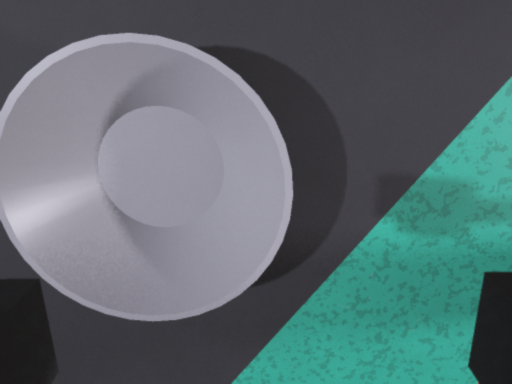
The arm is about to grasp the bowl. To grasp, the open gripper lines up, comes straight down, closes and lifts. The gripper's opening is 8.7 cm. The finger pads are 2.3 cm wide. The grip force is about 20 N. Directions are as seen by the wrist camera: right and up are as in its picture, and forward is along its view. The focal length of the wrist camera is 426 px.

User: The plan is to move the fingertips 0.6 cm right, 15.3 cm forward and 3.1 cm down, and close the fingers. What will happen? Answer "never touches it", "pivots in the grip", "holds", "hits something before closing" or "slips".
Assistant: hits something before closing
